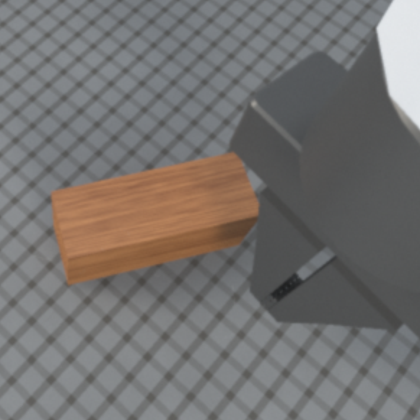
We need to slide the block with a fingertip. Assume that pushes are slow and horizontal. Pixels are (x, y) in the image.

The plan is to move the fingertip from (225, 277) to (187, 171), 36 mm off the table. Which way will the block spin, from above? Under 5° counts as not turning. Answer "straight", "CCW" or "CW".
CCW
